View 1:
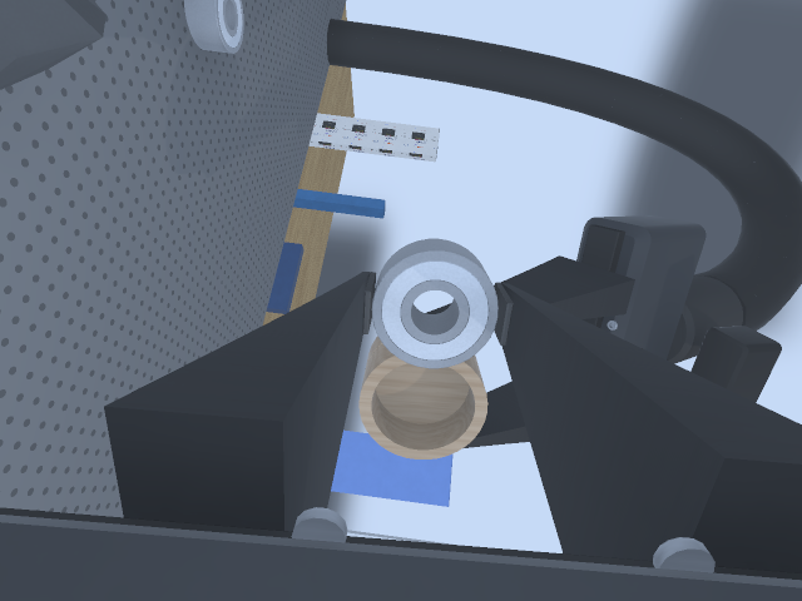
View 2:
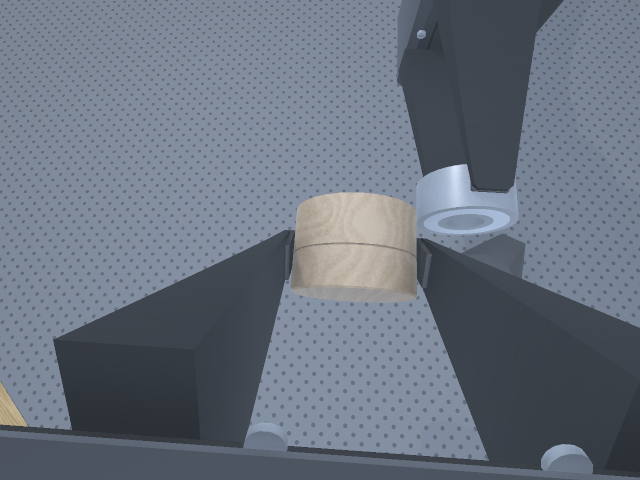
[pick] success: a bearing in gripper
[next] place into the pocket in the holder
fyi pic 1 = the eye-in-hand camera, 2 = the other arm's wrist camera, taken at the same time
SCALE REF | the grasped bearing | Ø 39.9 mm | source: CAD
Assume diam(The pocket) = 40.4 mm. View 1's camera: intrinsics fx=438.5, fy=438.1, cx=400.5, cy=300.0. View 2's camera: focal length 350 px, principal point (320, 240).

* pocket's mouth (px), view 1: (423, 407)
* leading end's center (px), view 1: (432, 294)
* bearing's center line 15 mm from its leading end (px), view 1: (434, 309)
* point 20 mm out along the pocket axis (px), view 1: (424, 440)
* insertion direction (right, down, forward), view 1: [0.03, -0.34, 0.94]
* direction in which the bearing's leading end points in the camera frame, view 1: [0.03, -0.34, 0.94]
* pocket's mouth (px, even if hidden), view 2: (355, 215)
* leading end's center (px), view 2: (465, 222)
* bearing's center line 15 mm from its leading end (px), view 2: (463, 190)
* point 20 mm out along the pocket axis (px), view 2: (357, 172)
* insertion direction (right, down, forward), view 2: [-0.06, 0.96, -0.26]
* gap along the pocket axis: 0.000 m
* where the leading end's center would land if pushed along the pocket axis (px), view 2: (465, 223)
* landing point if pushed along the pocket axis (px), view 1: (432, 294)

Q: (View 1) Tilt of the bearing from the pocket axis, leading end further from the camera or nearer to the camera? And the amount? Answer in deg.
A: 0.0 degrees

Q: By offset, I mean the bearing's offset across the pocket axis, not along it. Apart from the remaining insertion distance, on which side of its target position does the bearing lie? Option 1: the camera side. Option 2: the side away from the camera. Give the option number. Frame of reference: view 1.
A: 1

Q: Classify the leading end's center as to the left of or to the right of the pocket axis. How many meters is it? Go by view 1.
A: right, 0.006 m

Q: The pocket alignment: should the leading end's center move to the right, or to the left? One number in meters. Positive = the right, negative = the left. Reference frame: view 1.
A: -0.006
